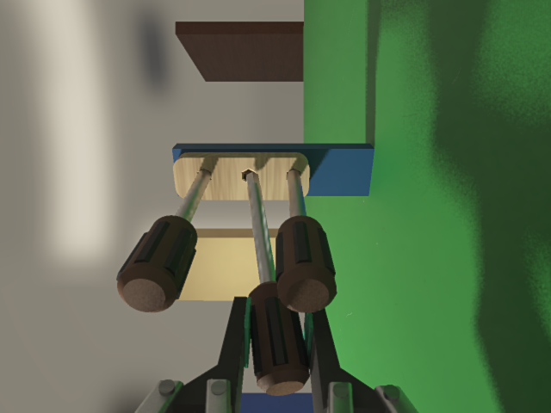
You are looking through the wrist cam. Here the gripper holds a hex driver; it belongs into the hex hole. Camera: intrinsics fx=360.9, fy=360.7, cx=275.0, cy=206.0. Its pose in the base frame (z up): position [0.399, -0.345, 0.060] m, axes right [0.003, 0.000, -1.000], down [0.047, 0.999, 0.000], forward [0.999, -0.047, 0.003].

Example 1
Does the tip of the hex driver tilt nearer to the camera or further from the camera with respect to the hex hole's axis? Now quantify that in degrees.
18° nearer
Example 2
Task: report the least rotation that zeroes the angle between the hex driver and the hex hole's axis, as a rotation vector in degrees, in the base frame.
[4, 8, 20]
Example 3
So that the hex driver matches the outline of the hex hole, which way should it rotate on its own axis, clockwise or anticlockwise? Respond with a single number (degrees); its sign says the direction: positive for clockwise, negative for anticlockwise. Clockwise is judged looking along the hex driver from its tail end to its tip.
-2
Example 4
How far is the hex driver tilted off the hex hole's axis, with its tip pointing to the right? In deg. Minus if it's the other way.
-12
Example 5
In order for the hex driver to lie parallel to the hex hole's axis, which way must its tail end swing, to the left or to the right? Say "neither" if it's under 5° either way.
Left
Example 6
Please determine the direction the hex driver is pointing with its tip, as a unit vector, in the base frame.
[0.66, -0.74, 0.15]
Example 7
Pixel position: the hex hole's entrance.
(248, 175)
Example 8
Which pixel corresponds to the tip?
(252, 176)
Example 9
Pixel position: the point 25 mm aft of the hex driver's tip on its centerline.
(256, 206)
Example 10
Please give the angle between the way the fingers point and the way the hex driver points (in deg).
21
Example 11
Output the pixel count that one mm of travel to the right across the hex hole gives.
1.7
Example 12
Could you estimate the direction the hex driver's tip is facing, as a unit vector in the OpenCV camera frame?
[-0.14, -0.71, 0.69]
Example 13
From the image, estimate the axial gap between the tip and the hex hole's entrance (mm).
3.2
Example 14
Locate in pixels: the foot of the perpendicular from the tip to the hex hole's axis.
(248, 177)
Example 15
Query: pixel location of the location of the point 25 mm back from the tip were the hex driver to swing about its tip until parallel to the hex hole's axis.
(249, 193)
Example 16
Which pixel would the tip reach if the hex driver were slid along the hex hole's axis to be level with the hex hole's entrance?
(252, 174)
